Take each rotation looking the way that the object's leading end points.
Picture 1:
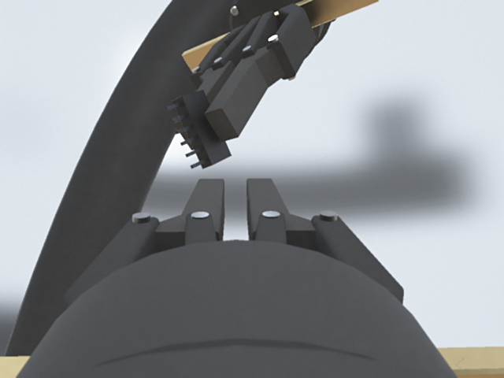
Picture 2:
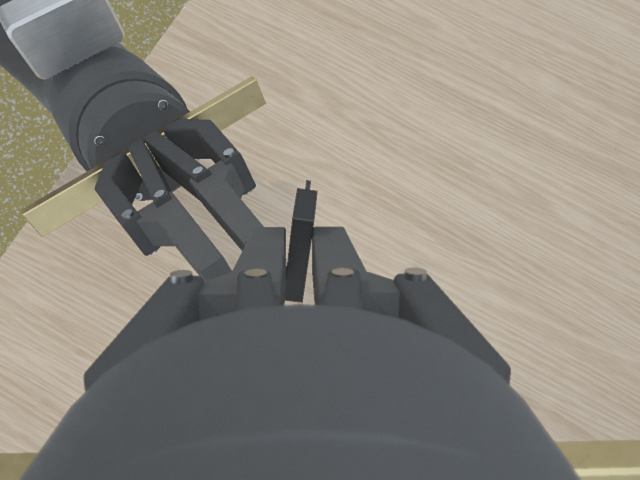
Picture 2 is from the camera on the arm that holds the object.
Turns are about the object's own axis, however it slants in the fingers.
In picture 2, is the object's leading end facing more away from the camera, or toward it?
away

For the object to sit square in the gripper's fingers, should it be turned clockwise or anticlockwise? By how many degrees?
anticlockwise, 6 degrees
